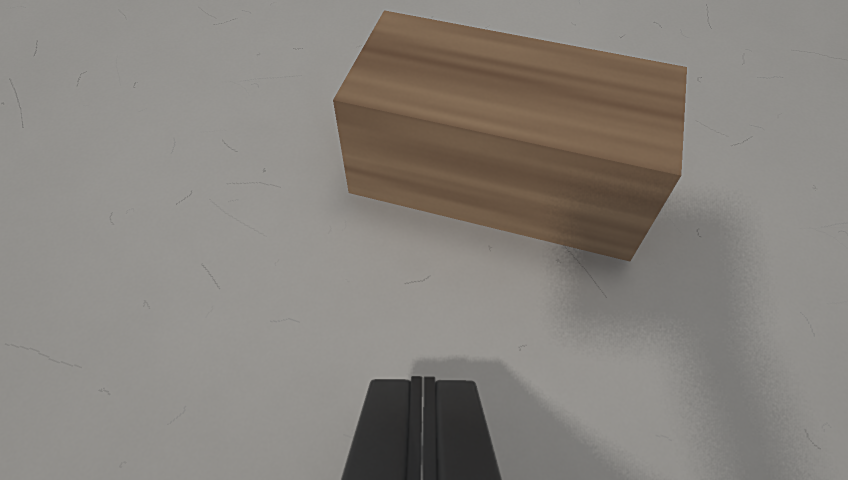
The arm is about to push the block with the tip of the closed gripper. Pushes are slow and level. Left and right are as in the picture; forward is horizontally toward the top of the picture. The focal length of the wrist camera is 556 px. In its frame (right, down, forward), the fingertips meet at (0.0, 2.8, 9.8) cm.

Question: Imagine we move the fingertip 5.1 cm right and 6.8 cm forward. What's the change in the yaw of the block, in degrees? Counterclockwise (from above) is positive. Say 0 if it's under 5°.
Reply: 42
